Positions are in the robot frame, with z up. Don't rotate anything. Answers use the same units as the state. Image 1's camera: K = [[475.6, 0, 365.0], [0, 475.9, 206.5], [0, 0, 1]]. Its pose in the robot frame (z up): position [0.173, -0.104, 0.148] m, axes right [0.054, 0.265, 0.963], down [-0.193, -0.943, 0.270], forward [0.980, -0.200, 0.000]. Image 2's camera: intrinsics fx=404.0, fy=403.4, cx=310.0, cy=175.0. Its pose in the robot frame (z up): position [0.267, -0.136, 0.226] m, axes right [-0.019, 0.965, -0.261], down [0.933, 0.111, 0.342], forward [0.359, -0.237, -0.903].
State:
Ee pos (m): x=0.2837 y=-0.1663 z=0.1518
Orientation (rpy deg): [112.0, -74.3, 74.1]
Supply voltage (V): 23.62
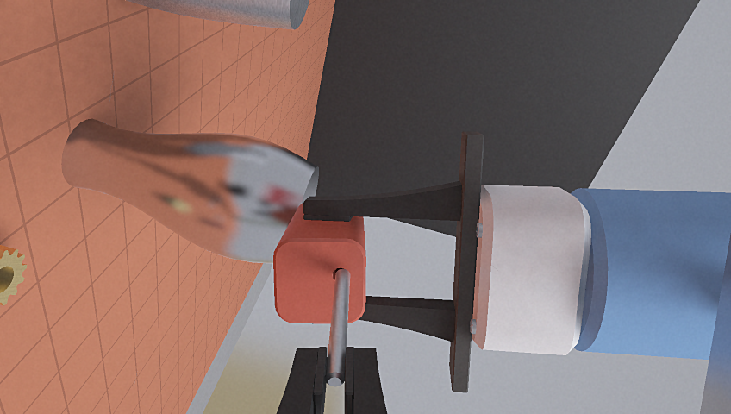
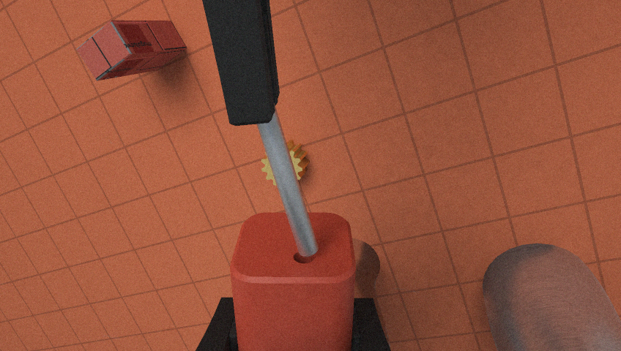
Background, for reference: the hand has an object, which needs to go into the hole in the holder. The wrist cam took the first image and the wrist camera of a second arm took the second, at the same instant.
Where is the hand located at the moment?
x=0.2837 y=-0.1663 z=0.1518
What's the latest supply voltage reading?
23.62 V
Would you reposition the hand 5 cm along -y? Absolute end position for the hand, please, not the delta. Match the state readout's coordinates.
x=0.2837 y=-0.2163 z=0.1518
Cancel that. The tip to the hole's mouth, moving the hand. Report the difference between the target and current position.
x=0.0017 y=-0.0015 z=-0.0008
